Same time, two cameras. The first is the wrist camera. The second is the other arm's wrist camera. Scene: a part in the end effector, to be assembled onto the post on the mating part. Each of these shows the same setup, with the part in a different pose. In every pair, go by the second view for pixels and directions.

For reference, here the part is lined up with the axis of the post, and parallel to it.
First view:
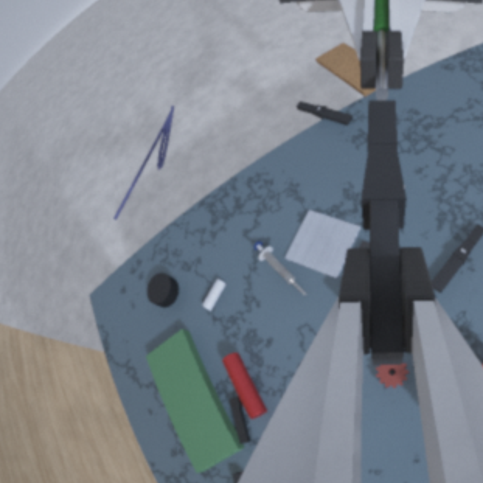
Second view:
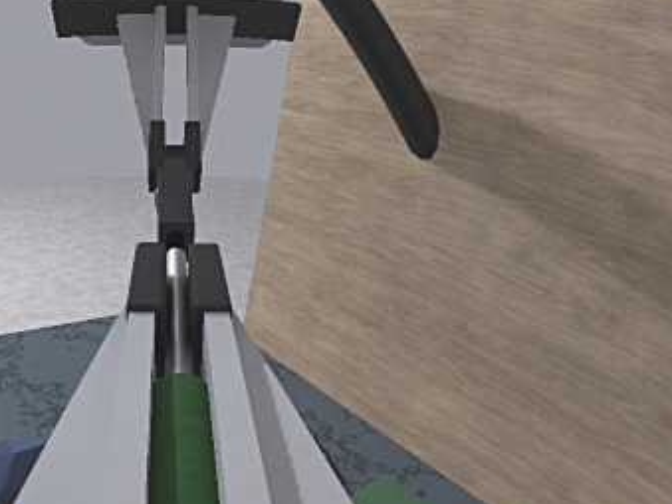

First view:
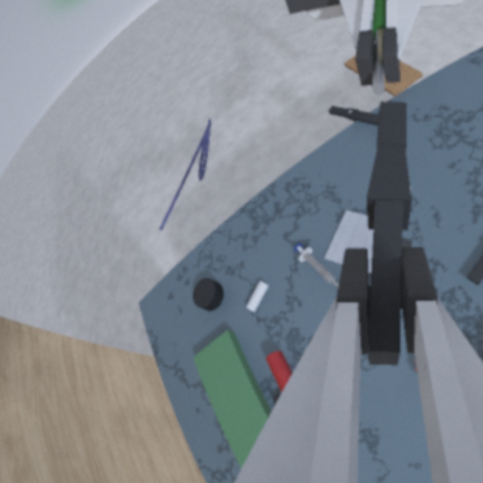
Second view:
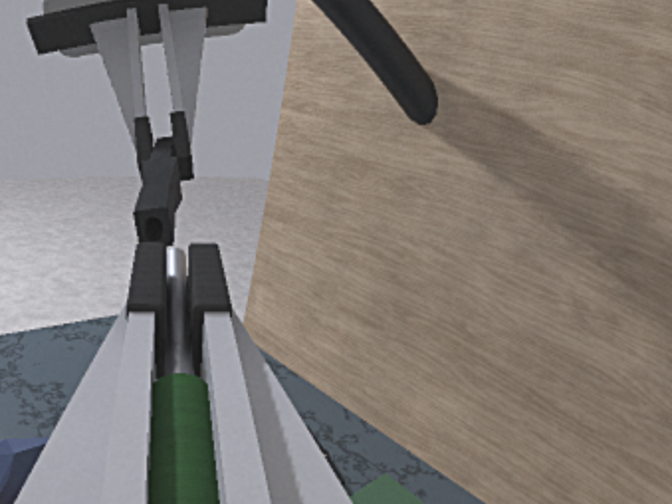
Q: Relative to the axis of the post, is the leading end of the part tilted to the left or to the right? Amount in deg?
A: Left, 2 degrees
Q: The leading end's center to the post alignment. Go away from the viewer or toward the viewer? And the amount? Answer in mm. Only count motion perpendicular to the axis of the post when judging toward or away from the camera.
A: Away, 1 mm
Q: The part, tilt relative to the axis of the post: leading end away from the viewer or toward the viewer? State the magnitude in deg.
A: Away, 1 degree
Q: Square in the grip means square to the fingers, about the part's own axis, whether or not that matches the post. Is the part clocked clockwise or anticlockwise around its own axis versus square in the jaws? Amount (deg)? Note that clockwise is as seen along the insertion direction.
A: 0 degrees
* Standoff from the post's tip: 17 mm

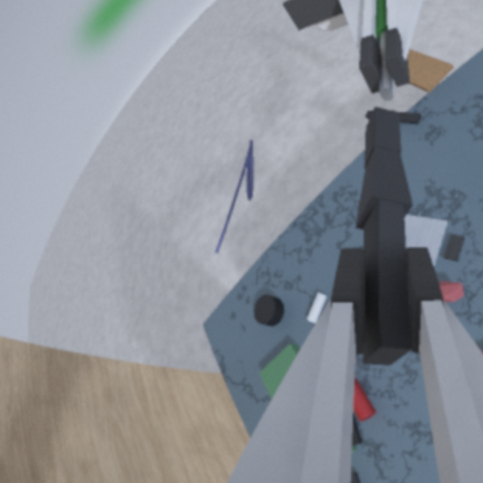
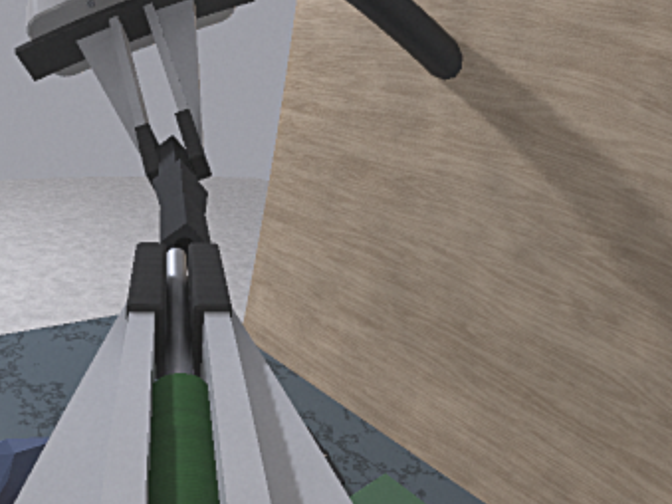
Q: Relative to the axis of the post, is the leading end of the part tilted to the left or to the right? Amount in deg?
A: Right, 1 degree
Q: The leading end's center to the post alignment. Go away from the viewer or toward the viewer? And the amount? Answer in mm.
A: Toward, 2 mm
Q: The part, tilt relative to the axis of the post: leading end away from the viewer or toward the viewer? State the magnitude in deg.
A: Away, 4 degrees
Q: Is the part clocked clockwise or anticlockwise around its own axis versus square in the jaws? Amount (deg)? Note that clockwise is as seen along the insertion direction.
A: Clockwise, 19 degrees
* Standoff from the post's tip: 12 mm
